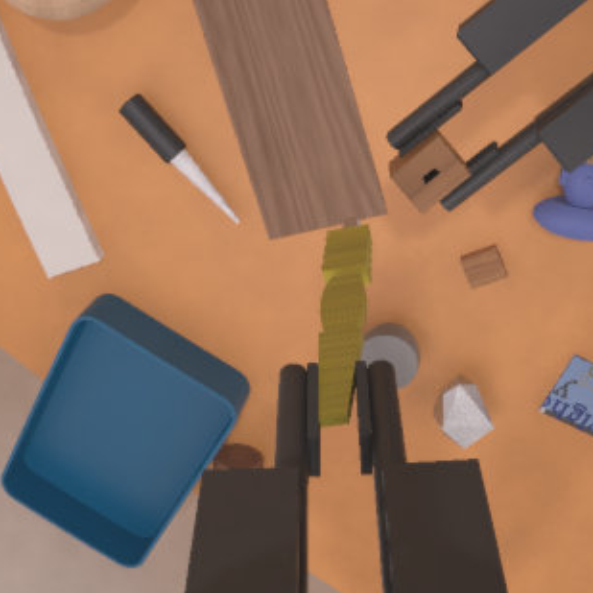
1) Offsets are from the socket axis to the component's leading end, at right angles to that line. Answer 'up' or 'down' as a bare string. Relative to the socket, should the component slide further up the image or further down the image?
up

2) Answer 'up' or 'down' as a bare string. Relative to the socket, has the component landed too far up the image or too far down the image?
down

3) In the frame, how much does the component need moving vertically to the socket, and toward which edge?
13.1 mm, toward the top edge

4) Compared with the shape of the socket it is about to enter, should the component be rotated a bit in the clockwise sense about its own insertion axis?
No

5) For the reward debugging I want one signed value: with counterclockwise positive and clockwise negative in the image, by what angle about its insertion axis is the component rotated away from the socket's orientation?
-29.4°

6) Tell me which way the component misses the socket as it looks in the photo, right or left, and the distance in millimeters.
Left, 23.1 millimeters

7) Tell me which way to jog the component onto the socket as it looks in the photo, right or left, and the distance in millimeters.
Right, 23.1 millimeters

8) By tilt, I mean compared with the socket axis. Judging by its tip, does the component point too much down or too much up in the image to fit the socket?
up

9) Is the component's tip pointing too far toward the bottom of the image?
No

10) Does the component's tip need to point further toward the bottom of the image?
Yes
